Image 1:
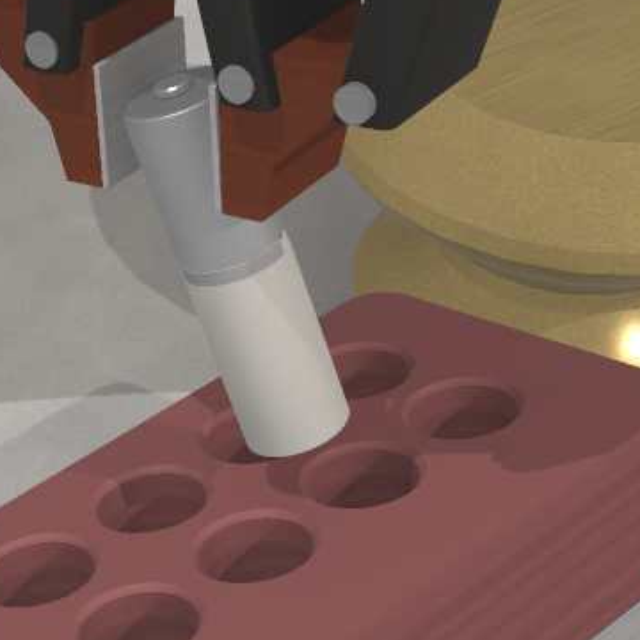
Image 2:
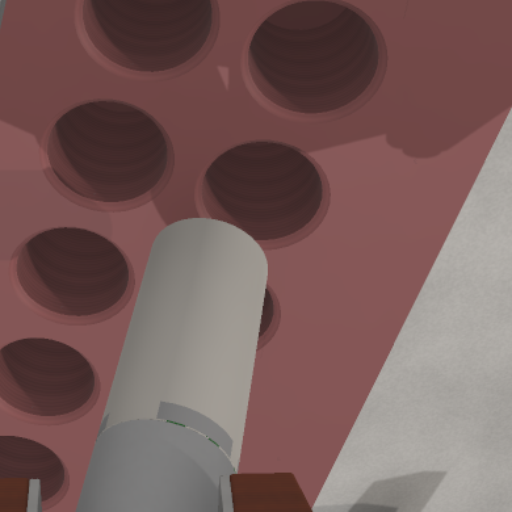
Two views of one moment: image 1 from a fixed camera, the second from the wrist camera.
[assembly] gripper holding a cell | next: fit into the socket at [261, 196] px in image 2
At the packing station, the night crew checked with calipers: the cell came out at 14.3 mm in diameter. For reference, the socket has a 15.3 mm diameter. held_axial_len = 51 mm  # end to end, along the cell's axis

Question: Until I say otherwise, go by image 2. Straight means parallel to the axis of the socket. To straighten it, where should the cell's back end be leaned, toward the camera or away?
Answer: It should be leaned toward the camera.
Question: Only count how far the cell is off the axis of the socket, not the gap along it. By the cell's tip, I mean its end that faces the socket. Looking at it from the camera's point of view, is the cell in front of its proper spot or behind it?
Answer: behind
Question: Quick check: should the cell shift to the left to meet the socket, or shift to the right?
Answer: It should shift to the right.
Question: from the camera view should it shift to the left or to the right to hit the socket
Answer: to the right
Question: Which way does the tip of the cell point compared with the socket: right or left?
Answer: Right
